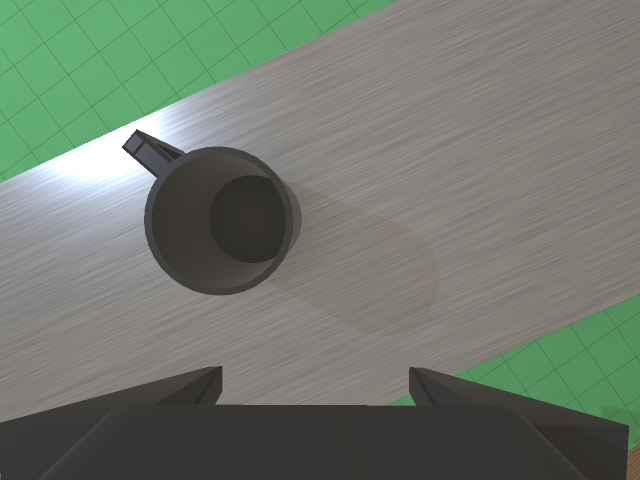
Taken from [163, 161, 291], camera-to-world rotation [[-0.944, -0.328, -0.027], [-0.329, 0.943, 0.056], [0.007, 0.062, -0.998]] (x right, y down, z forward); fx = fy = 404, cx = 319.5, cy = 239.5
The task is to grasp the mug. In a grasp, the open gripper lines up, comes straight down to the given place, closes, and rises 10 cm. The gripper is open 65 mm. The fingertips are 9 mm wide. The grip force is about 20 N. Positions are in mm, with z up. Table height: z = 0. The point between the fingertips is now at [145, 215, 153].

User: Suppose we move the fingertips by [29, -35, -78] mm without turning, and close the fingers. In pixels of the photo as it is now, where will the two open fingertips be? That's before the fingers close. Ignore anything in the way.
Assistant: [225, 240] and [346, 241]

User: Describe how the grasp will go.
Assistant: It's held firmly, and lifts cleanly.
